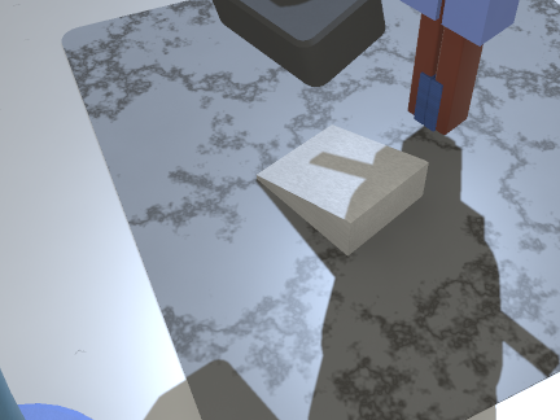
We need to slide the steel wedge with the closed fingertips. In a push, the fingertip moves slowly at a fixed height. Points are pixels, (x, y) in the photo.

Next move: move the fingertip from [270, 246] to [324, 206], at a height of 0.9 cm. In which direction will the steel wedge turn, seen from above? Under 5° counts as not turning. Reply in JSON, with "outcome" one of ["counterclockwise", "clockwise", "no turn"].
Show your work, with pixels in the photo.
In the photo, it goes mostly right.
The center of mass is at [352, 185].
The push's line passes through the center of mass.
Pushing right, through the center of mass, slides it with almost no turn.
Answer: {"outcome": "no turn"}
